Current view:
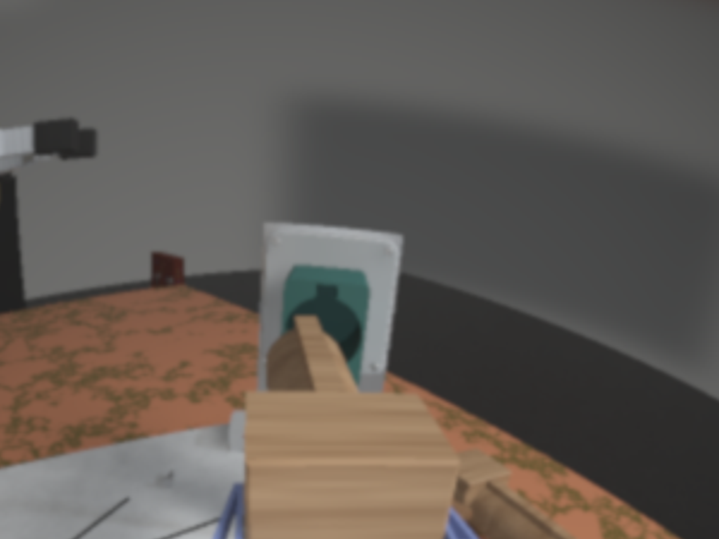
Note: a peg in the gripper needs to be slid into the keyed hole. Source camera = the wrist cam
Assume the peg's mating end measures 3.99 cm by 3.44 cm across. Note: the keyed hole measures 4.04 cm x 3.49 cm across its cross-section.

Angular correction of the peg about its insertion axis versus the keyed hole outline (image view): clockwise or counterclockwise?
clockwise
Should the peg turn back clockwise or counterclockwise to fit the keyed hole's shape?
clockwise
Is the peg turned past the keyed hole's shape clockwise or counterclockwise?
counterclockwise
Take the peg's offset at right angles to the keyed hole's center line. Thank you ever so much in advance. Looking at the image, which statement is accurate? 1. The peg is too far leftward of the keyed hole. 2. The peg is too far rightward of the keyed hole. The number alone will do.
1
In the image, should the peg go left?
No
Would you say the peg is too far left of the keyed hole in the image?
Yes
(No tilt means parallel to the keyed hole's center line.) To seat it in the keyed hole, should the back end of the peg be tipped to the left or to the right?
left
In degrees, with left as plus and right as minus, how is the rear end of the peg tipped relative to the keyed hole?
-8°
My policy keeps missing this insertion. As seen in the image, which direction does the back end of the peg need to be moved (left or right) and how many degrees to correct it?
Left, 8 degrees
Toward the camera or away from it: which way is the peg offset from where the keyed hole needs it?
Away
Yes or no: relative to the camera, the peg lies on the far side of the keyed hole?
Yes
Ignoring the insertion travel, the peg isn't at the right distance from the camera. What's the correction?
Bring it closer to the camera.
